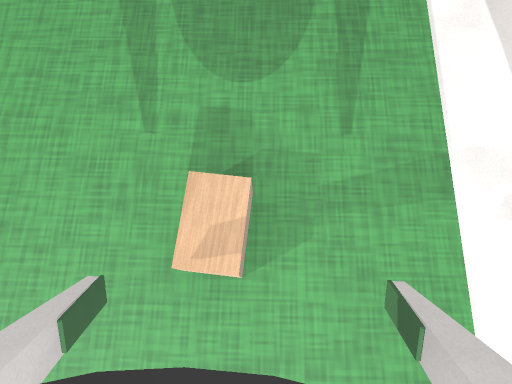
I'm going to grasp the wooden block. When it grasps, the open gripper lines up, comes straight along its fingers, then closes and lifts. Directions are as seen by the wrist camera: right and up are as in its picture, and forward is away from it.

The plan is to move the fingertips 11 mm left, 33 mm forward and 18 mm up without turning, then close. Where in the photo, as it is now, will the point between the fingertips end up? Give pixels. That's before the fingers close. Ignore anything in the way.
(221, 226)

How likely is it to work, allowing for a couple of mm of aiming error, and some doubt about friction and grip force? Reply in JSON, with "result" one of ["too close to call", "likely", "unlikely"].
{"result": "likely"}
